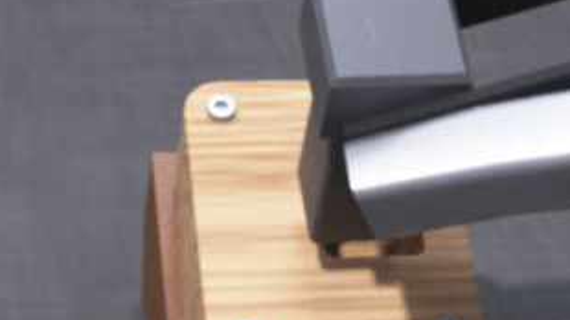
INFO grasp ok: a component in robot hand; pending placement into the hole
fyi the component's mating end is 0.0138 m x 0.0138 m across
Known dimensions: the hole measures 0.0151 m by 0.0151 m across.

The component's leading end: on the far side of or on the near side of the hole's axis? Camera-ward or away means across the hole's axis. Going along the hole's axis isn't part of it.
near side

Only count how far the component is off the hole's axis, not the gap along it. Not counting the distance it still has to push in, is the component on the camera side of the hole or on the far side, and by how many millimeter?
On the camera side, 4 mm.

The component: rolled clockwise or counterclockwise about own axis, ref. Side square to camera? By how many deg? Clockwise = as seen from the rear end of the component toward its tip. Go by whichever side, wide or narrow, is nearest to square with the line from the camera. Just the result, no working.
20° counterclockwise

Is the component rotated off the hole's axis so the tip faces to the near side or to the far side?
near side

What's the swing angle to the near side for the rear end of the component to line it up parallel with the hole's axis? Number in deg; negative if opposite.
+2

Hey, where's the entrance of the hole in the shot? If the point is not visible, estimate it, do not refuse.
[369, 213]

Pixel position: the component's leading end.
[349, 202]

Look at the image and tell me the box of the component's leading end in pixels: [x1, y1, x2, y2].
[295, 162, 404, 244]

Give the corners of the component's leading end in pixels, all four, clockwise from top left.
[295, 166], [387, 162], [404, 239], [310, 244]

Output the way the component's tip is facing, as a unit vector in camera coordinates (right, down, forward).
[-0.10, 0.70, 0.71]

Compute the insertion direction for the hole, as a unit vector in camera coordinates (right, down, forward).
[-0.10, 0.68, 0.73]

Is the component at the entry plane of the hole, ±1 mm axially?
no

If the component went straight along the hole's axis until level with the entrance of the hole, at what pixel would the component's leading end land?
[343, 228]

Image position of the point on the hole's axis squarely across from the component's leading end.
[375, 187]
